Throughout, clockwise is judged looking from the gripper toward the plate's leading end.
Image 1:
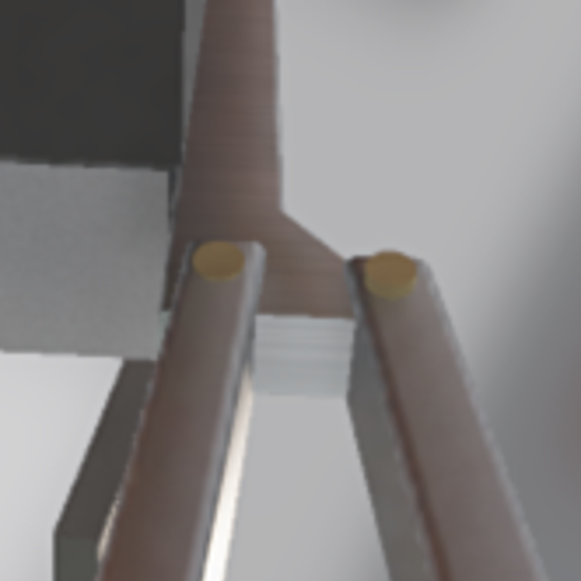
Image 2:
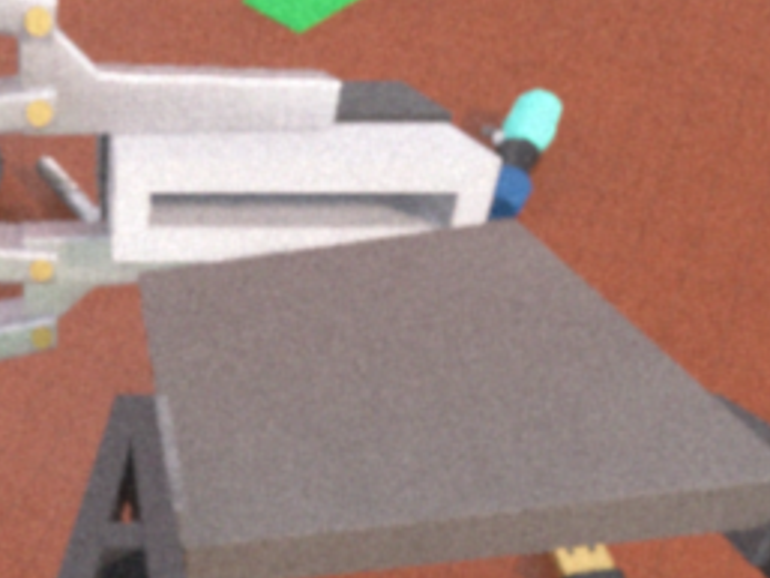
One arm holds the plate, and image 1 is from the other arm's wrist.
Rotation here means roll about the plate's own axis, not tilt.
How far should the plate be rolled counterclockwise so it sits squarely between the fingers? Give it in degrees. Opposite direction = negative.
-9

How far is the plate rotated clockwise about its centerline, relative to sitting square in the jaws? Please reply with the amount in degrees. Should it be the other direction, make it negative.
-9

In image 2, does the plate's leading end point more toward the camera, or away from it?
away
